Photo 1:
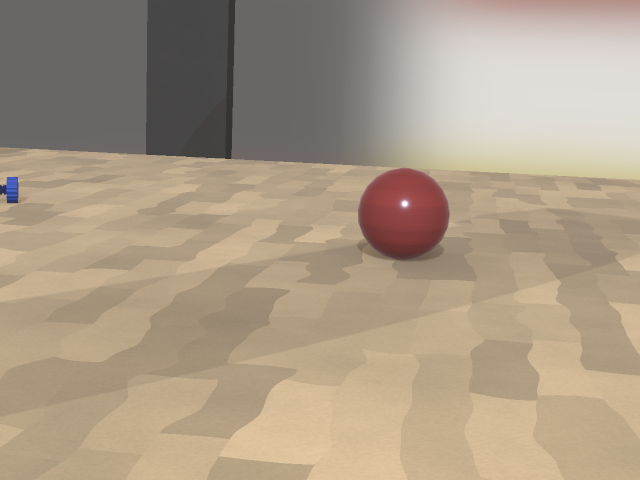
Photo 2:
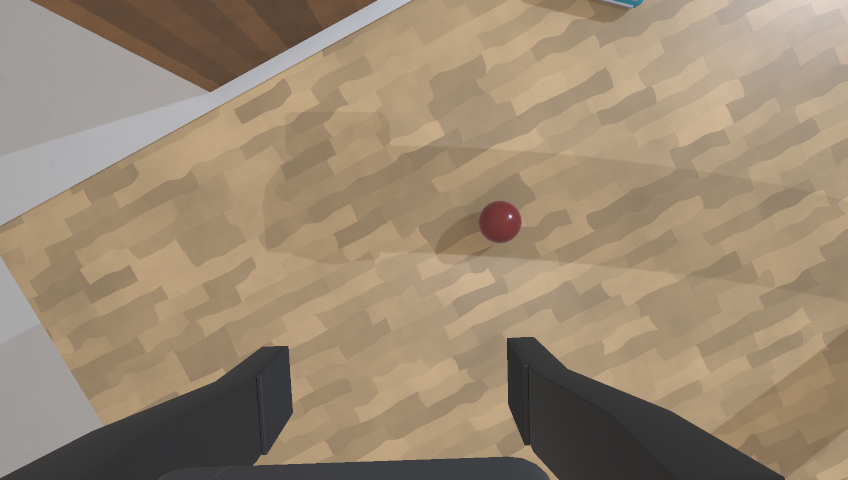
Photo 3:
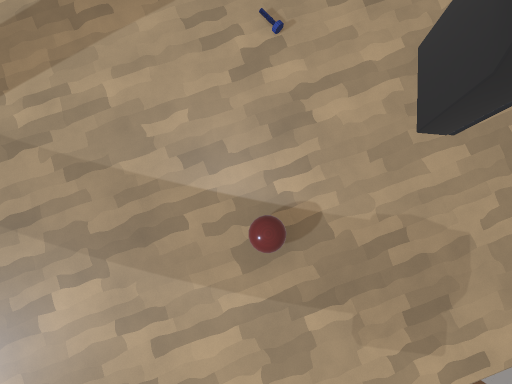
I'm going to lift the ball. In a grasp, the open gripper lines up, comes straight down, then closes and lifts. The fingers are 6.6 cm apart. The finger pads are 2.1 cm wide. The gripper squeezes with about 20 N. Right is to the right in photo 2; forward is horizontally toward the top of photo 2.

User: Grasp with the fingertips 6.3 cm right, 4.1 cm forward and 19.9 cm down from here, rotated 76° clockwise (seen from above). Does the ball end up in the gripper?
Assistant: Yes.
